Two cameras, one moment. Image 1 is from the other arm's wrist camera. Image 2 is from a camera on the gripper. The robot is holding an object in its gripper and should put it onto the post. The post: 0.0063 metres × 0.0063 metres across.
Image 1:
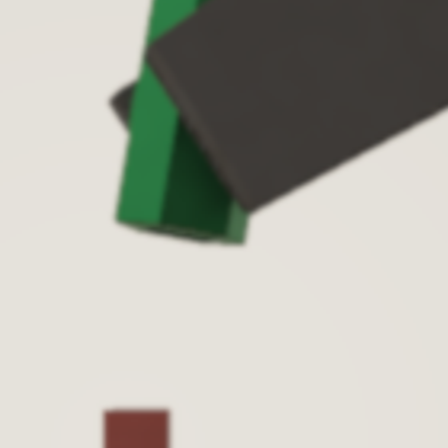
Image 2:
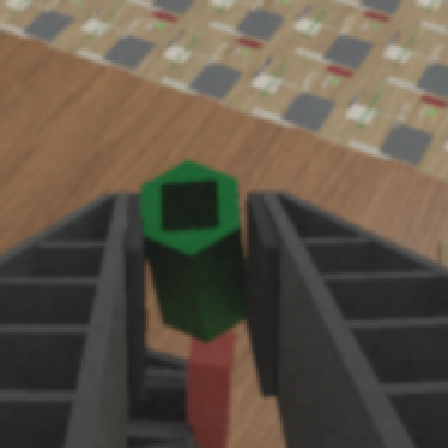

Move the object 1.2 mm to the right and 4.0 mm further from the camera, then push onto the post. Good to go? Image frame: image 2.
No. Swing the object's back end 5 degrees to the right and 9 degrees further from the camera, pivoting on its leading end. Roll it 9 degrees clockwise, as seen from its back end. Then make that move, and guide it straight on.
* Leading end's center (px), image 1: [179, 235]
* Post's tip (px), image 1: [136, 409]
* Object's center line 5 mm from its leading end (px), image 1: [188, 184]
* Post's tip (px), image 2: [212, 346]
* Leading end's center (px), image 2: [205, 300]
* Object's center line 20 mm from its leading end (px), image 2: [191, 219]
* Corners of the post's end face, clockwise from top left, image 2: [193, 327], [236, 331], [231, 367], [187, 362]
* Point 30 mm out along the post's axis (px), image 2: [217, 209]
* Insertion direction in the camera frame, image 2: [-0.02, 0.74, 0.67]
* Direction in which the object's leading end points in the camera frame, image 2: [0.07, 0.63, 0.78]
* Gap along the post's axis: 16.6 mm
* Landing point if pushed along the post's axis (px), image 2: [203, 369]
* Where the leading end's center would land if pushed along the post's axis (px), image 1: [180, 409]
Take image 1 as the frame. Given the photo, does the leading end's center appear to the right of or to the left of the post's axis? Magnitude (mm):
Right, 4.2 mm
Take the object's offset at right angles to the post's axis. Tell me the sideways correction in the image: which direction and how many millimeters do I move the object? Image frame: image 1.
Left, 4.2 mm
